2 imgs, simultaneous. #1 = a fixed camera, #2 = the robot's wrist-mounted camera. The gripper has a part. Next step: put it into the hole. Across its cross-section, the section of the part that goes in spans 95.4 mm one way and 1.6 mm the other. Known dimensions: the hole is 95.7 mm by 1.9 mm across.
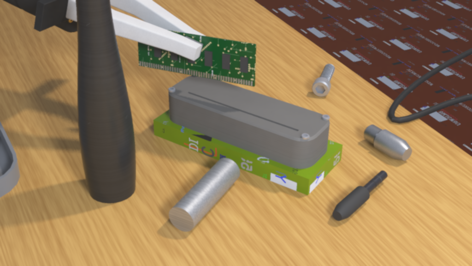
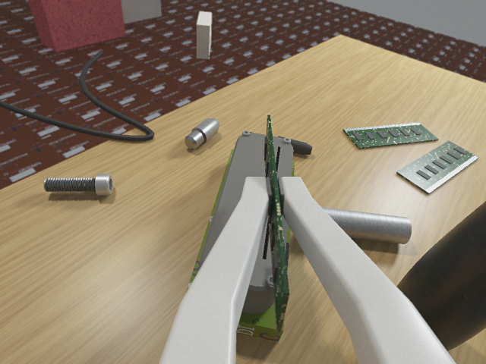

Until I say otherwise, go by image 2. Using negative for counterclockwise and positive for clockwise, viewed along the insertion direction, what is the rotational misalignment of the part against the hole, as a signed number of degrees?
-9°

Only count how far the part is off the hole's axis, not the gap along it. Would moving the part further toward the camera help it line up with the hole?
No

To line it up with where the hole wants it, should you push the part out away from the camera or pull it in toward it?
Push out

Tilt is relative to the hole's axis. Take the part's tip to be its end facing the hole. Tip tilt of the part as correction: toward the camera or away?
As correction, the tip should be tilted 4° toward the camera.

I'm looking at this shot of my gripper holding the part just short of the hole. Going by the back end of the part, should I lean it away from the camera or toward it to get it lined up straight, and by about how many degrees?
Away from the camera, 4°
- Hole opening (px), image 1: [240, 110]
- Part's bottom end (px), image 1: [195, 75]
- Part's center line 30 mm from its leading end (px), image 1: [194, 36]
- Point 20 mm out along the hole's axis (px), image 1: [241, 86]
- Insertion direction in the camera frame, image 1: [-0.01, 0.84, 0.54]
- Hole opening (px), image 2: [273, 192]
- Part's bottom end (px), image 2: [270, 227]
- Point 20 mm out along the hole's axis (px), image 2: [279, 167]
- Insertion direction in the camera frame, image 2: [-0.10, 0.73, 0.68]
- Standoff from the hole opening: 16.2 mm
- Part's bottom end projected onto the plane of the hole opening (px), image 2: [265, 247]
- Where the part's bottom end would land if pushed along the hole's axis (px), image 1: [195, 94]

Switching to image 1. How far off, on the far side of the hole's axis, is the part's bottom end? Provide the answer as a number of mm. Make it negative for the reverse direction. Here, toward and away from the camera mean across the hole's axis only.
23.3

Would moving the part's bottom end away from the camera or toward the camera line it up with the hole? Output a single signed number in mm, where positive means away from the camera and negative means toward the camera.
-23.3
